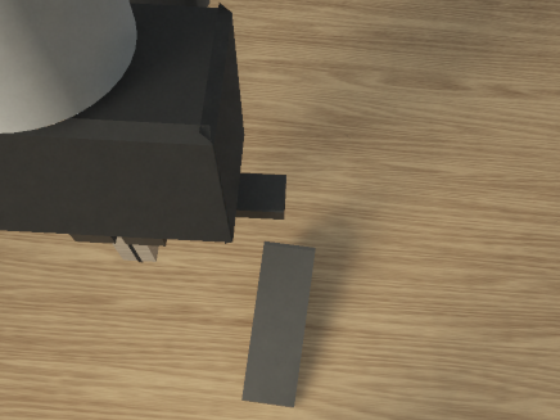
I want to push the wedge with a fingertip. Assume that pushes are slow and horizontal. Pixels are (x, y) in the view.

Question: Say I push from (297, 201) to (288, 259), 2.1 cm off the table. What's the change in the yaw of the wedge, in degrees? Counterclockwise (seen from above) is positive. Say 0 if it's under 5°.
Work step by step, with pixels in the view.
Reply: In the view, it goes mostly down.
The center of mass is at (282, 307). Projected to the push's height, it's at (282, 300).
The push's line passes through the center of mass.
Pushing down, through the center of mass, slides it with almost no turn.
Answer: 0
